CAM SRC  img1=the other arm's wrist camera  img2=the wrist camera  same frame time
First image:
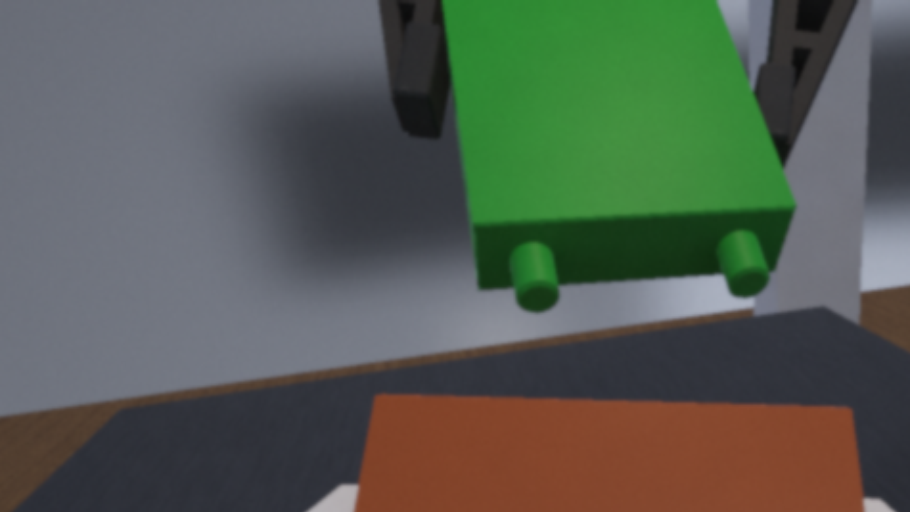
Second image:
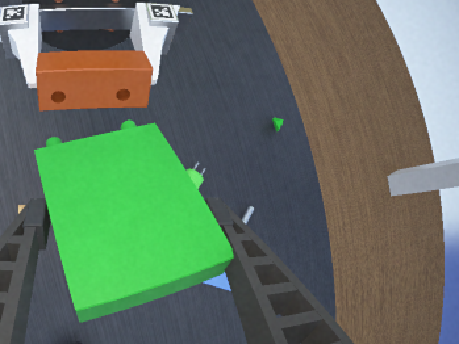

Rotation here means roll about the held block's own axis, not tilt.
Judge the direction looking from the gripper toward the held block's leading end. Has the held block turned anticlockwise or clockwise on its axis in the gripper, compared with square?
Anticlockwise
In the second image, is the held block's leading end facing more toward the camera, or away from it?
Away
